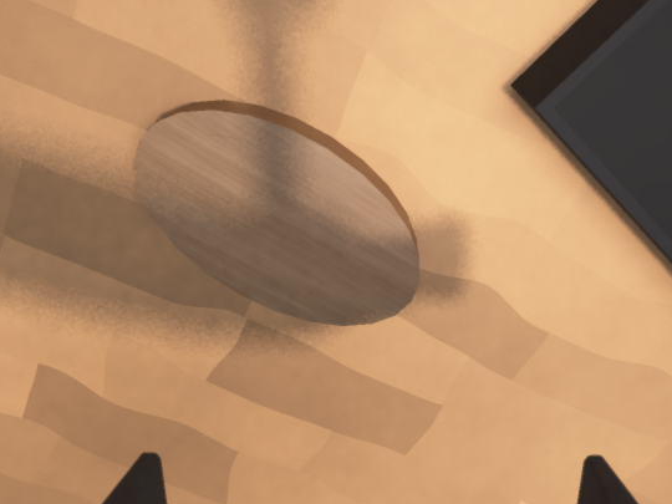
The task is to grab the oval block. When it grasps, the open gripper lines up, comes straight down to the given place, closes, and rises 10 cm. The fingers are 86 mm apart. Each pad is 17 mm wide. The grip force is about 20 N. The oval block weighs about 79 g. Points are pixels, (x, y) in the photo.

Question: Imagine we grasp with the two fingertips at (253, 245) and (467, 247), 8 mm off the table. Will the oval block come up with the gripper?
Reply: No
